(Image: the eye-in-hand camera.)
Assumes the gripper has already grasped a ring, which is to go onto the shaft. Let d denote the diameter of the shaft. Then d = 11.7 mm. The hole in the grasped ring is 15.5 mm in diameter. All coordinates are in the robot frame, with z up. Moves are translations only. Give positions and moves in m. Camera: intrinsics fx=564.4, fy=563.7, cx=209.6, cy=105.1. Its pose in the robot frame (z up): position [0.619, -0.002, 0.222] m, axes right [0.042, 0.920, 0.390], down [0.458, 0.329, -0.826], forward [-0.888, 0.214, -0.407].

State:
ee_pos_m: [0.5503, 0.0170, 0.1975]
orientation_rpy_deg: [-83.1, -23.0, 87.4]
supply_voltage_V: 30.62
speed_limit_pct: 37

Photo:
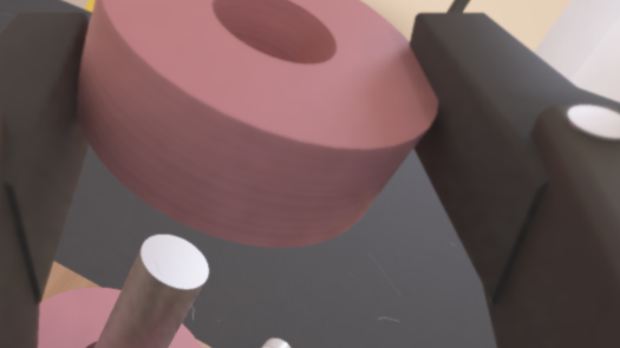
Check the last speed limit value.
37%
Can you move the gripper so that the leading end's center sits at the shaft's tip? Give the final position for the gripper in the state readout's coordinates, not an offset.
[0.5457, 0.0205, 0.1682]
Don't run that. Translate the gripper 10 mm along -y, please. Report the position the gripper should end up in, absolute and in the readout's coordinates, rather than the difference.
[0.5503, 0.0070, 0.1975]
